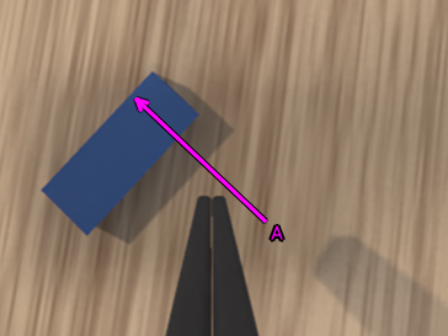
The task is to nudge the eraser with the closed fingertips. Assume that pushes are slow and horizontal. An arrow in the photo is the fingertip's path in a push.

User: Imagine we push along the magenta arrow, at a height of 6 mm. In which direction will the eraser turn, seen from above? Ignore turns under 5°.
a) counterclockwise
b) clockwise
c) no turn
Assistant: a
